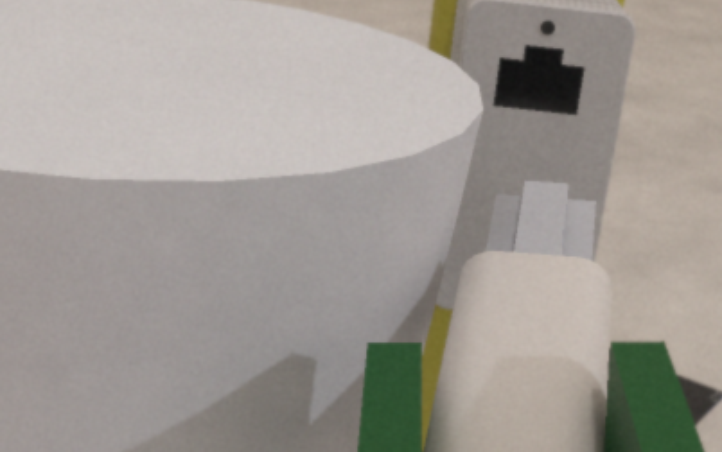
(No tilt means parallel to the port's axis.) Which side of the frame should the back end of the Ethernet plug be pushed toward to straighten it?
Right
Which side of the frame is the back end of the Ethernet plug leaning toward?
Left
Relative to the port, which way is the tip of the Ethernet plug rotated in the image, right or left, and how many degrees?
Right, 13 degrees
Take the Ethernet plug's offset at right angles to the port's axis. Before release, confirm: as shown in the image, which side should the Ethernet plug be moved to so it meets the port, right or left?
Right
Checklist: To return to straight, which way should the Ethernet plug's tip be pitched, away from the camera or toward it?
The tip should be pitched 11° away from the camera.
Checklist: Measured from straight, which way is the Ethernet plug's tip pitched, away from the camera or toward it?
The tip is pitched 11° toward the camera.
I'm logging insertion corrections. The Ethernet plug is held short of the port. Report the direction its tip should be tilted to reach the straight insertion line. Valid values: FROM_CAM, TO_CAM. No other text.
FROM_CAM
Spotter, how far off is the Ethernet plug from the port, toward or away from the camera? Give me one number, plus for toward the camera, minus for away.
-6.2 mm
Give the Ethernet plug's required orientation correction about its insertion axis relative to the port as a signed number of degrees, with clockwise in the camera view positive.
7°
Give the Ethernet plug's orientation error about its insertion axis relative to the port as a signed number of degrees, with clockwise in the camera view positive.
-7°
